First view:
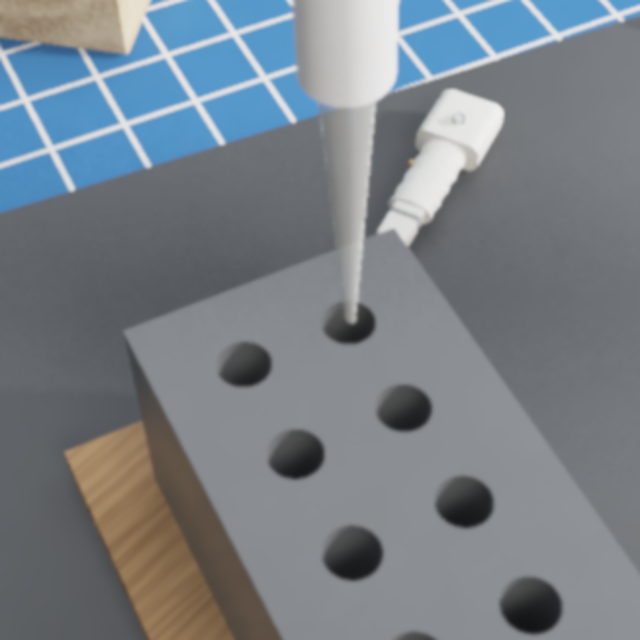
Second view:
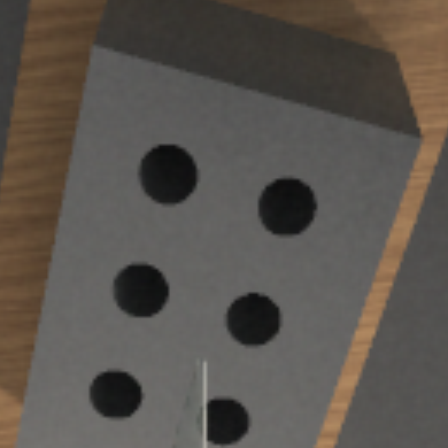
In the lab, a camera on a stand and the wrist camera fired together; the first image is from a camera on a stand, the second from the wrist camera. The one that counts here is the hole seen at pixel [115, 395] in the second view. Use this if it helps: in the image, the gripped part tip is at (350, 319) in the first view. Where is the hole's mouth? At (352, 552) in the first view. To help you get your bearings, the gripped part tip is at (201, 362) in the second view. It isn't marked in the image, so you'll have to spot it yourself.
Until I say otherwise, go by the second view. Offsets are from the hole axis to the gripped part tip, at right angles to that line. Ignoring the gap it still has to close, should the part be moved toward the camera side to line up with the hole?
No
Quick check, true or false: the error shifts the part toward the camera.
True
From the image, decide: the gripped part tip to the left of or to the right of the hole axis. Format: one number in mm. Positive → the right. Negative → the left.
14
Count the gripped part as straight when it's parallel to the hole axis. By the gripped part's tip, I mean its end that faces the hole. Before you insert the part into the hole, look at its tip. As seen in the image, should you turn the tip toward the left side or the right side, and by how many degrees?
The left side, 2 degrees
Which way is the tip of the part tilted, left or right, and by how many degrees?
Right, 2 degrees
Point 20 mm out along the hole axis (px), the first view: (354, 490)
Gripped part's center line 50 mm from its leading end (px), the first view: (346, 76)
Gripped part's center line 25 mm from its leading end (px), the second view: (191, 437)
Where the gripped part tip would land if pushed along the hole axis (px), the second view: (205, 293)
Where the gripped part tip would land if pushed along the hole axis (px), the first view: (347, 417)
